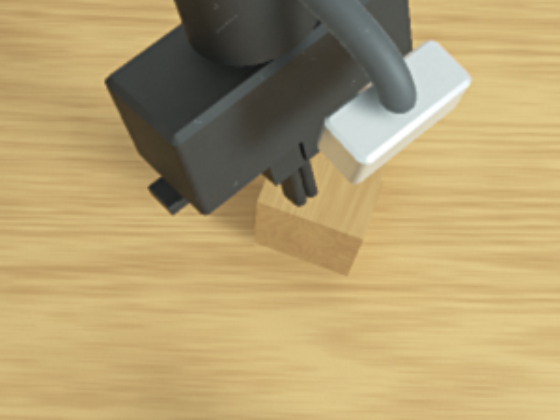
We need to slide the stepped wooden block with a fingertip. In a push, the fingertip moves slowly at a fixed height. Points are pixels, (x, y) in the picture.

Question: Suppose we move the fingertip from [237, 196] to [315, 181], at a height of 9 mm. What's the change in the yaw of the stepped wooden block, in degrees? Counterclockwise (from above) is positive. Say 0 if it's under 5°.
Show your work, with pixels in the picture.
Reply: In the picture, it goes mostly right.
The center of mass is at [319, 201]. Projected to the push's height, it's at [316, 212].
The push's line passes above the center of mass.
Pushing right, above the center of mass, turns it clockwise.
Answer: -33
